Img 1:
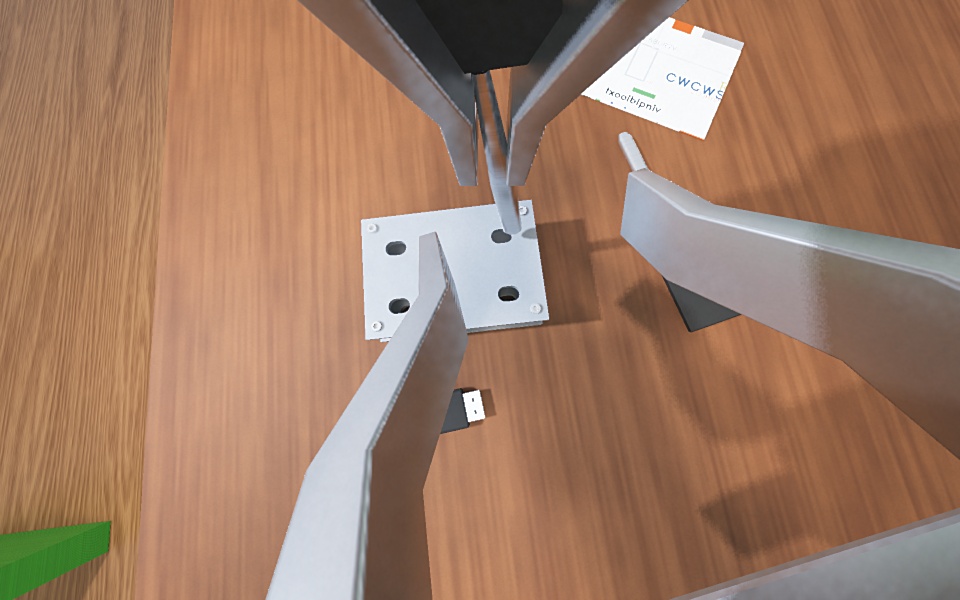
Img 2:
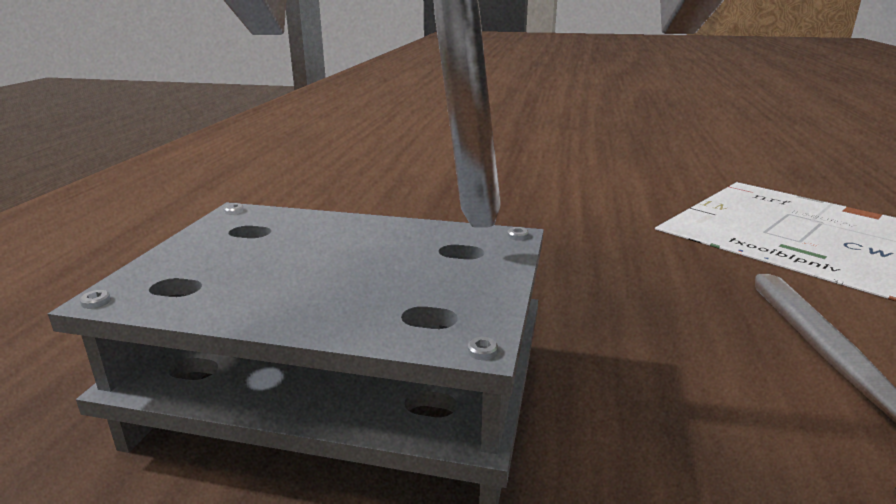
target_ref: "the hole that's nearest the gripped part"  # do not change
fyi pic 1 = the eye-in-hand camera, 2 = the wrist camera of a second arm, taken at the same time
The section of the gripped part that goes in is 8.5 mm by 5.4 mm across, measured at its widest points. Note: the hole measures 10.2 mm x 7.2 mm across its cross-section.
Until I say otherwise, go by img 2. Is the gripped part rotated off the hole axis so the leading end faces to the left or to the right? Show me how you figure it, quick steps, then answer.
Leading end at x=482, y=224
30 mm back along its center line: x=465, y=79
If it were straight, that would be at x=486, y=78
The difference has a component of 21.5 px to the left
At about 5.25 px/mm, that's 21.5 / 5.25 = 4.1 mm
Its tail end leans asin(4.1 / 30) = 8° that way, so its leading end points to the right
So: right
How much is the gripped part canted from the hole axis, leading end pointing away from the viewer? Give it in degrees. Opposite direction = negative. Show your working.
If it were straight, the gripped part would be seen about 68° from end-on
It's seen about 69° from end-on
Its tail end leans 69 - 68 = 1° away from the viewer, so its leading end points toward the viewer
So: -1
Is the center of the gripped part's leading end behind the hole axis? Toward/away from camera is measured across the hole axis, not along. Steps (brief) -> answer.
Img 2: leading end at x=482, y=224, hole at x=461, y=251
Img 1: leading end at x=513, y=231, hole at x=501, y=235
Let g be the gap along the axis, d the offset away from img 2's camera, and s the offset to the right in img 2
s ≈ 4.5 mm
In img 2 it looks 5.8 mm out along the axis: 0.91 g + 0.42 d - 0.01 s = 5.8
In img 1 it looks 2.4 mm out along the axis: 0.38 g + 0.87 d + 0.33 s = 2.4
Solving: g = 7.4 mm, d = -2.2 mm
So: no
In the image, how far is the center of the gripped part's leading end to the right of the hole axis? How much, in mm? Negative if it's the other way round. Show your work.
Leading end at x=482, y=224, hole at x=461, y=251
Gap along the axis ≈ 7.4 mm
Pushed straight in, it lands at x=482, y=256
Its miss has a component of 20.8 px to the right
Scale that way ≈ 4.59 px/mm
Offset = 20.8 / 4.59 = 4.5 mm
So: 4.5
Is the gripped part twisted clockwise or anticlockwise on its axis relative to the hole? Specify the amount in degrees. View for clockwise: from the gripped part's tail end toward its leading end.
7° clockwise
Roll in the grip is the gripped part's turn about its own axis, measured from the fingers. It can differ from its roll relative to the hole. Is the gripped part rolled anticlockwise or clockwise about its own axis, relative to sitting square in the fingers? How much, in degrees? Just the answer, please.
0°
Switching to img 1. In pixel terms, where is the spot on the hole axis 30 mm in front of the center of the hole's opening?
x=503, y=206
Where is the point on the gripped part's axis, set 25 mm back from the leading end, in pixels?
x=507, y=205
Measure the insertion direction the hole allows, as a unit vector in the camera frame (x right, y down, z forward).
[0.04, 0.18, 0.98]
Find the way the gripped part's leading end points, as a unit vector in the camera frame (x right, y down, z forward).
[0.18, 0.17, 0.97]
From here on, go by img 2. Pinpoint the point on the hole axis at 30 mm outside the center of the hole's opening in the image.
x=462, y=115
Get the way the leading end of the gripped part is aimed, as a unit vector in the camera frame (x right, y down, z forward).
[0.14, 0.91, 0.39]
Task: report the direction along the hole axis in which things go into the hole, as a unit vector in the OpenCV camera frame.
[0.00, 0.91, 0.42]
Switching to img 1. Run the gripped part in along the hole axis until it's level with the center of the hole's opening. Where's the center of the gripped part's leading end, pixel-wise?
x=512, y=237
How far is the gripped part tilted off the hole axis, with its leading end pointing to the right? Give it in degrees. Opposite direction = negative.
8
